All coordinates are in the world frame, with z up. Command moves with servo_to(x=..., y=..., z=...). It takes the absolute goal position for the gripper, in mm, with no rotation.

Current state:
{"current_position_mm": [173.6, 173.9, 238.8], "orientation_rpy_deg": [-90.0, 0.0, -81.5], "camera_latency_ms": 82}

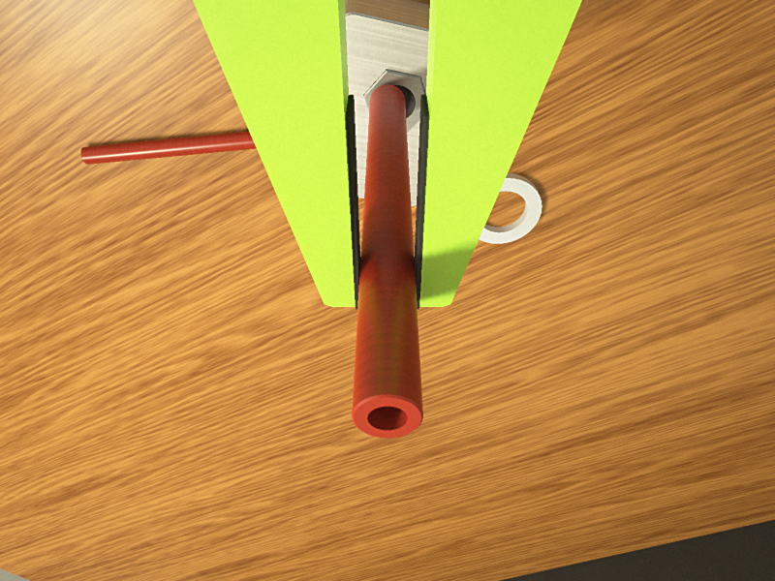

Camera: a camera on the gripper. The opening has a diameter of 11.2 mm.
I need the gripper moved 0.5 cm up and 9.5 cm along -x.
servo_to(x=78.6, y=173.9, z=243.8)
